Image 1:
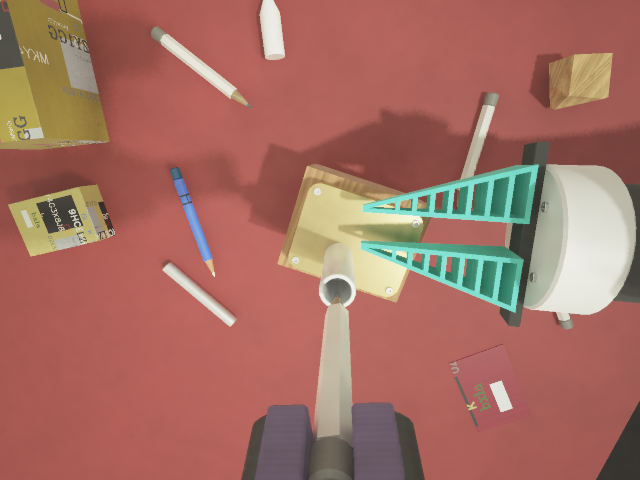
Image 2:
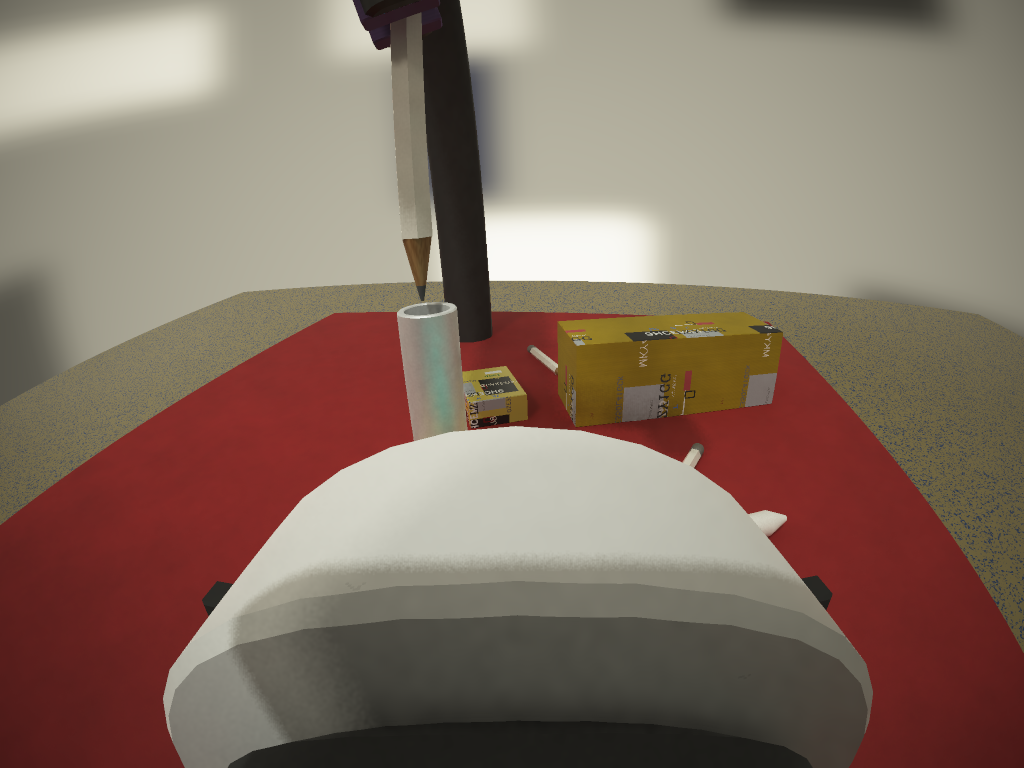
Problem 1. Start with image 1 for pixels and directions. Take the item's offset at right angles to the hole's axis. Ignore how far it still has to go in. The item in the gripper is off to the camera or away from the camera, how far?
Away from the camera, 1.0 mm.
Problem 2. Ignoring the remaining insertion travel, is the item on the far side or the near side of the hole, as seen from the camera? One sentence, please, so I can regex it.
It is on the far side.
